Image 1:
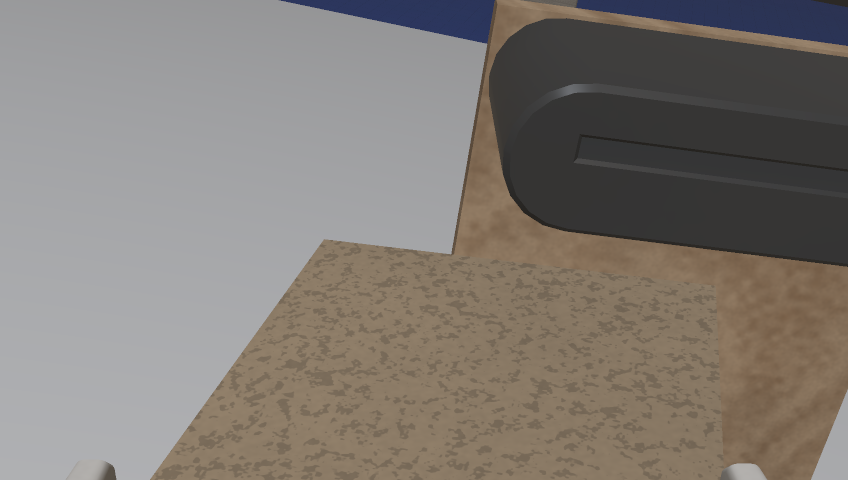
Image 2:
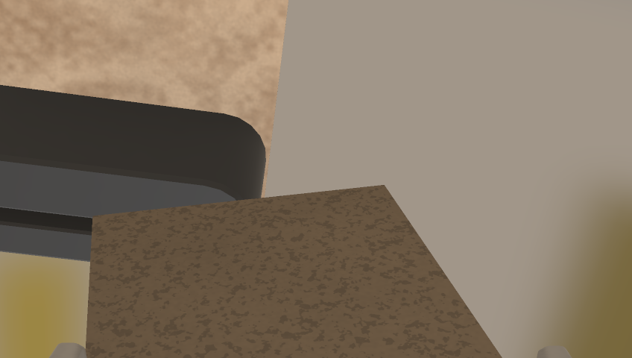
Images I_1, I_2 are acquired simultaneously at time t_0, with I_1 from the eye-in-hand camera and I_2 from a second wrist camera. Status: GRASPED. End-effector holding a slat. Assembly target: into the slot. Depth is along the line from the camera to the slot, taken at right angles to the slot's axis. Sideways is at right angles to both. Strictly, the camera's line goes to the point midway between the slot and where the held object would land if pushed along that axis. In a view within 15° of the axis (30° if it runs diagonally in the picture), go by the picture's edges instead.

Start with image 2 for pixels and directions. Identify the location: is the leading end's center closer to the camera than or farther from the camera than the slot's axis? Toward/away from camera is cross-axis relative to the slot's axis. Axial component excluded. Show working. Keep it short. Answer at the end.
Image 2: leading end at (244, 205), slot at (69, 223)
Image 1: leading end at (511, 269), slot at (768, 173)
Let g be the gap along the axis, d the offset away from image 2's camera, and s the offset to the right in image 2
s ≈ 26.0 mm
In image 2 it looks -15.1 mm out along the axis: 0.58 g + 0.81 d - 0.13 s = -15.1
In image 1 it looks -8.2 mm out along the axis: 0.5 g - 0.37 d - 0.78 s = -8.2
Solving: g = 8.8 mm, d = -20.8 mm
=> closer

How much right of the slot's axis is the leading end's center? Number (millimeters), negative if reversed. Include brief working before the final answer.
Leading end at (244, 205), slot at (69, 223)
Gap along the axis ≈ 8.8 mm
Pushed straight in, it lands at (249, 180)
Its miss has a component of 151.2 px right
Scale that way ≈ 5.82 px/mm
Offset = 151.2 / 5.82 = 26.0 mm
=> 26.0

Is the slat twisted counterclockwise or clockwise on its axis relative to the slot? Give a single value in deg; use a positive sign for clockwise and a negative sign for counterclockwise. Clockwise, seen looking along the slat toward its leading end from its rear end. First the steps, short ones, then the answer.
Across its leading end, its midline runs from (93, 221) to (383, 190)
Matched to the slot, that would run from (92, 204) to (381, 206)
So it's rolled about 7° counterclockwise
=> -7

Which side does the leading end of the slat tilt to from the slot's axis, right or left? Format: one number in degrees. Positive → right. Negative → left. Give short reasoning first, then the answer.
Leading end at (244, 205)
30 mm back along its center line: (280, 319)
If it were straight, that would be at (224, 322)
The difference has a component of 50.4 px right
At about 7.82 px/mm, that's 50.4 / 7.82 = 6.4 mm
Its rear end leans asin(6.4 / 30) = 12° that way, so its leading end points left
=> -12
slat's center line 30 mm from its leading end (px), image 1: (461, 418)
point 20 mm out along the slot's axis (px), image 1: (826, 248)
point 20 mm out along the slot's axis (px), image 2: (31, 290)
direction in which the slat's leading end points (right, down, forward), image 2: [-0.23, -0.45, 0.86]
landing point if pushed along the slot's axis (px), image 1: (506, 235)
